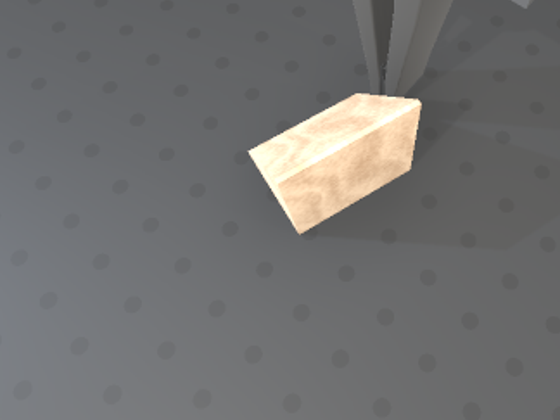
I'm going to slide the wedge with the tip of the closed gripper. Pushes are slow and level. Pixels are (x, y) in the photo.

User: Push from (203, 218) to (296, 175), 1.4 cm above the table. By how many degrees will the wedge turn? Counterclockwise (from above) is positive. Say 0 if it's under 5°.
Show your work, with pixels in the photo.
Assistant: In the photo, it goes mostly right.
The center of mass is at (334, 154). Projected to the push's height, it's at (335, 158).
The push's line passes through the center of mass.
Pushing right, through the center of mass, slides it with almost no turn.
Answer: 0
